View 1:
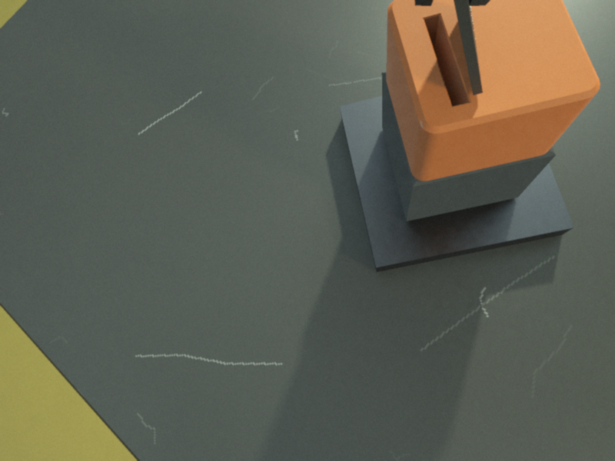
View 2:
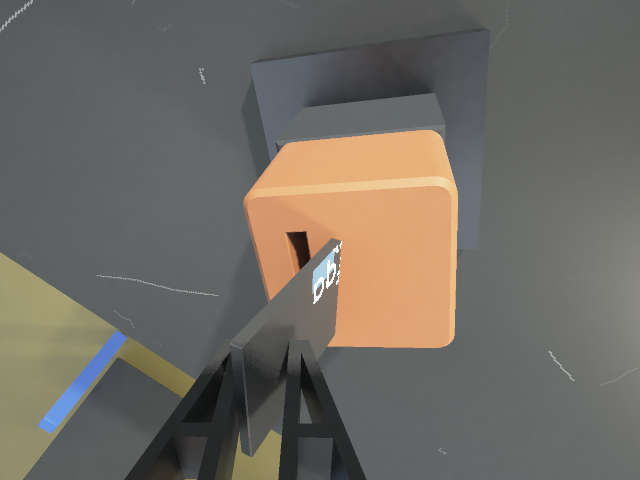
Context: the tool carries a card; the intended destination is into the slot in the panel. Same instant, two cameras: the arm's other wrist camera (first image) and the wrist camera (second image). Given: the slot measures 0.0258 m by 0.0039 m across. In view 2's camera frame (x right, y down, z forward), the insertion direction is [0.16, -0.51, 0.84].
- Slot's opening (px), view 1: [445, 58]
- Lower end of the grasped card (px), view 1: [472, 51]
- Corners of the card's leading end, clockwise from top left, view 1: [462, 12], [471, 9], [482, 93], [473, 95]
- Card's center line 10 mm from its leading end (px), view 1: [466, 21]
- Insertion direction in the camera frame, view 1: [0.17, 0.27, 0.95]
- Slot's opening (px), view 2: [306, 286]
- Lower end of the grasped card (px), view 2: [333, 289]
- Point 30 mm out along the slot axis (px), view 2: [266, 408]
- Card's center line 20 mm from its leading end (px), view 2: [283, 352]
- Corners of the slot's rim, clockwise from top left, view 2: [285, 233], [305, 232], [323, 332], [306, 332]
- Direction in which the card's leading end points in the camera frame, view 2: [0.45, -0.44, 0.78]
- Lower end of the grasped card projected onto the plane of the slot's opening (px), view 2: [334, 287]
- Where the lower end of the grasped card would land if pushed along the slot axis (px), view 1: [471, 53]
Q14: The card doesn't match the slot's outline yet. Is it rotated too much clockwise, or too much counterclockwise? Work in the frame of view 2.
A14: It's rotated too much clockwise.
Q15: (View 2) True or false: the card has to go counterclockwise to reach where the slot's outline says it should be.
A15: True.
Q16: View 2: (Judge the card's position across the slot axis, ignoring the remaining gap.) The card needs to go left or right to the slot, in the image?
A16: Left
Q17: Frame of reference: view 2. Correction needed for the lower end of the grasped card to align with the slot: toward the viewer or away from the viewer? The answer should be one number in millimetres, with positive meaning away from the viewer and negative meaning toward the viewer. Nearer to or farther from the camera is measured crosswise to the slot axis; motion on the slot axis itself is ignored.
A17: +1.7
